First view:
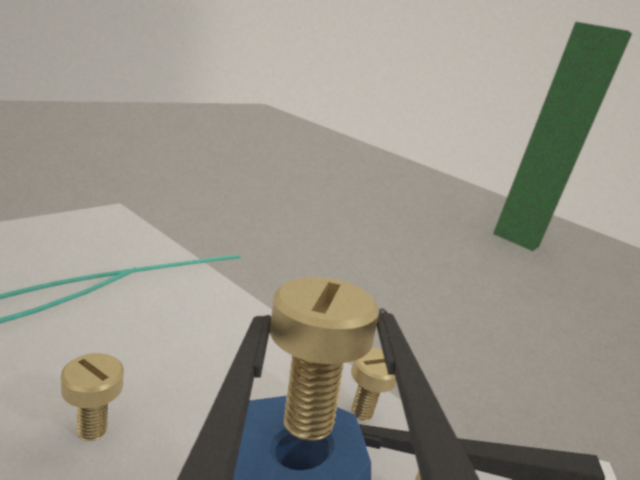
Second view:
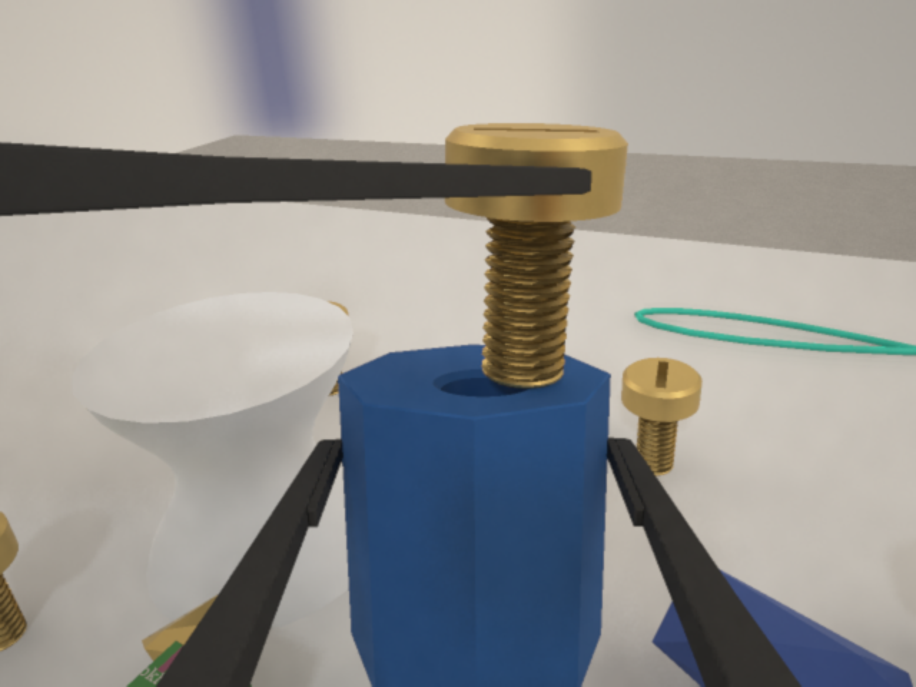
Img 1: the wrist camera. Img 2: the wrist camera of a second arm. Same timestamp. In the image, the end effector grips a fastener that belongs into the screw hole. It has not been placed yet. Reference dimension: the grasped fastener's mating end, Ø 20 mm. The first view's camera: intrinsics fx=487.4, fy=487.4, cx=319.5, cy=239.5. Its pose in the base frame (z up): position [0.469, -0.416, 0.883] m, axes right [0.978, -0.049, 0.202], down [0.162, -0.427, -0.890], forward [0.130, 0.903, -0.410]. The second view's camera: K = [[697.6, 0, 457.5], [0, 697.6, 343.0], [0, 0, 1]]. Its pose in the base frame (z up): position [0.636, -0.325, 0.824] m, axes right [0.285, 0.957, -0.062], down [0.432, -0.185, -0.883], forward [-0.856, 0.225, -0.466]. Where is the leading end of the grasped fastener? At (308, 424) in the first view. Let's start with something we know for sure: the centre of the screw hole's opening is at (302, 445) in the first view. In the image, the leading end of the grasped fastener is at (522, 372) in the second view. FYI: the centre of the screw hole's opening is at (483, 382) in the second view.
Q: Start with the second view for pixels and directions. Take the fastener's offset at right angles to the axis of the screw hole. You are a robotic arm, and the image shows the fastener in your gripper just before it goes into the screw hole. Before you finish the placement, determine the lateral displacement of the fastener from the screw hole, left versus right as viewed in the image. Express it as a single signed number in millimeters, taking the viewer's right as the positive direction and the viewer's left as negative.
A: +9.3 mm
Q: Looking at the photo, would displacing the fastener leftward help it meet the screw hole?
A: Yes
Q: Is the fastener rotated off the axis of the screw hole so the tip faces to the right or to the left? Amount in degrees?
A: 2.2 degrees left
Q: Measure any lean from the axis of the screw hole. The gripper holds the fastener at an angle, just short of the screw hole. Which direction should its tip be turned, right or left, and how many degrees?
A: Right, 2.2 degrees
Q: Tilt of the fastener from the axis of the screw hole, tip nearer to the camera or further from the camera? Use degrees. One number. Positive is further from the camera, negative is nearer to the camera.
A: 9.5
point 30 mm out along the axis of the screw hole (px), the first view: (297, 377)
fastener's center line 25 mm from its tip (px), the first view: (316, 369)
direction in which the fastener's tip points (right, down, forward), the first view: [-0.13, 0.94, 0.32]
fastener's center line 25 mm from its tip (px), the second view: (528, 271)
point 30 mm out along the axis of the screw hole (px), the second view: (483, 256)
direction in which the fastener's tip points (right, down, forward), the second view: [-0.02, 0.93, 0.38]
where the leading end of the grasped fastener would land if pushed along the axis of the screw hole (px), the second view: (522, 381)
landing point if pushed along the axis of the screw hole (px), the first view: (308, 429)
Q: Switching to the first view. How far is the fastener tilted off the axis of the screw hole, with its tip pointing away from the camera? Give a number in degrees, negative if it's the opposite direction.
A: 1.2
